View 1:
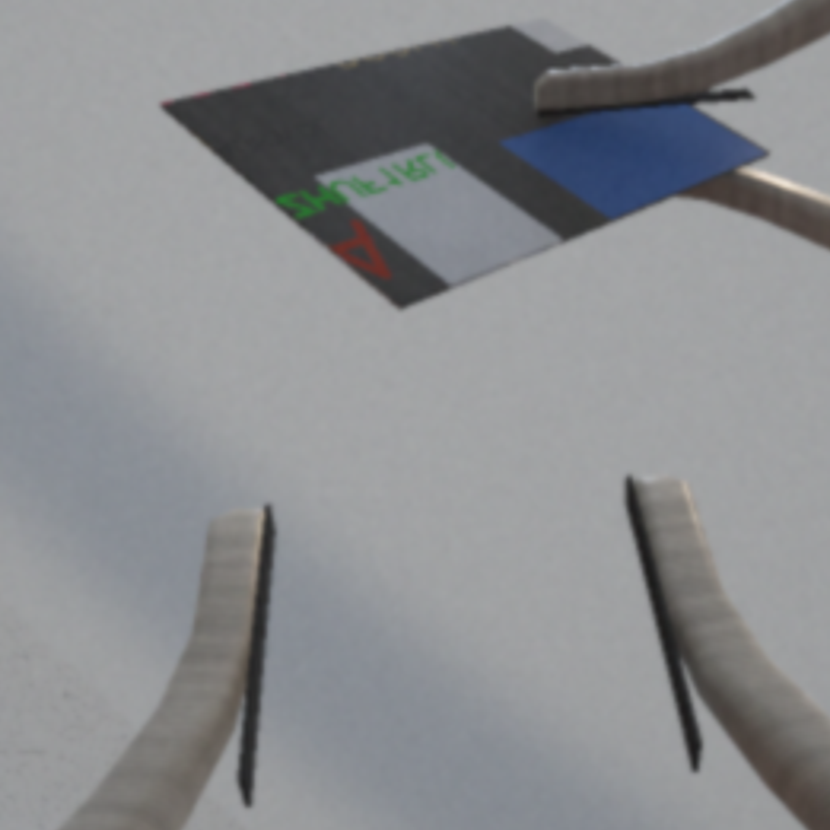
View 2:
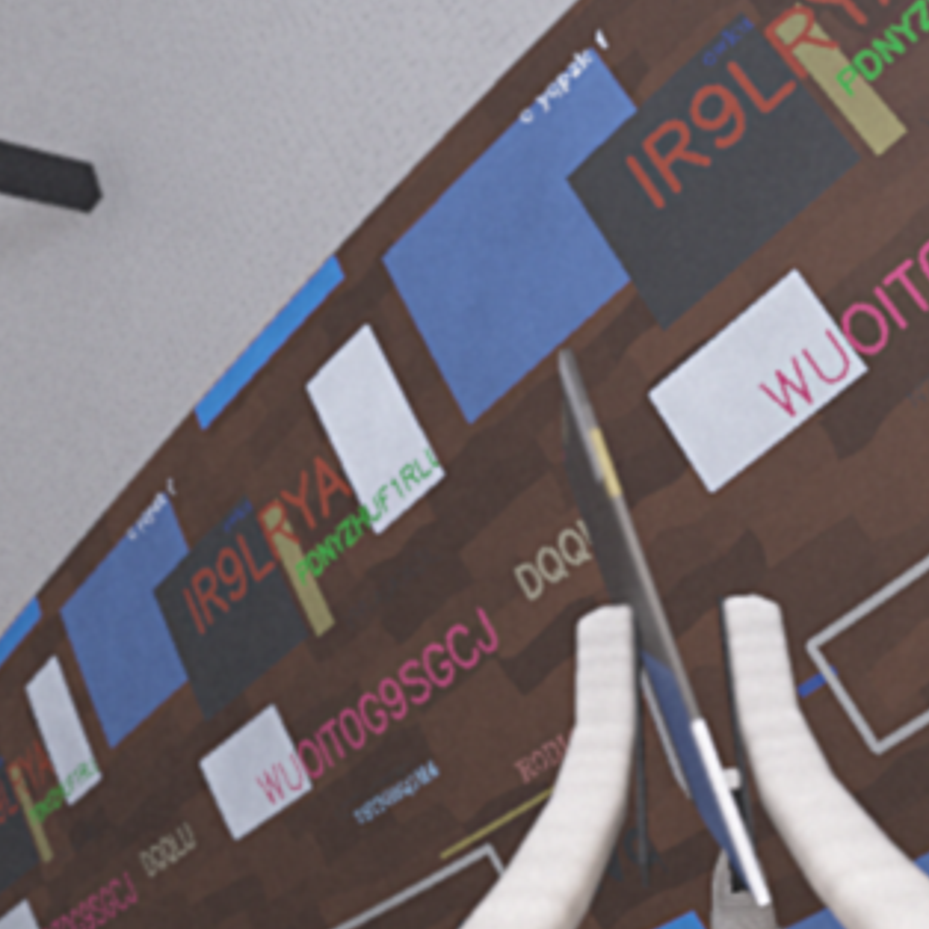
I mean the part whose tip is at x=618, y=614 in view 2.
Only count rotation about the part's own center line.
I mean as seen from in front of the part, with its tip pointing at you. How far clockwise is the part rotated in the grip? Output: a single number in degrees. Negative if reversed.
15.0
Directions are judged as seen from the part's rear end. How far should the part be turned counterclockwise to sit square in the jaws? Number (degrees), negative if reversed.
-15.0
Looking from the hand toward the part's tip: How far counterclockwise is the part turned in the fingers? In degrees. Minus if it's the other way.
15.0
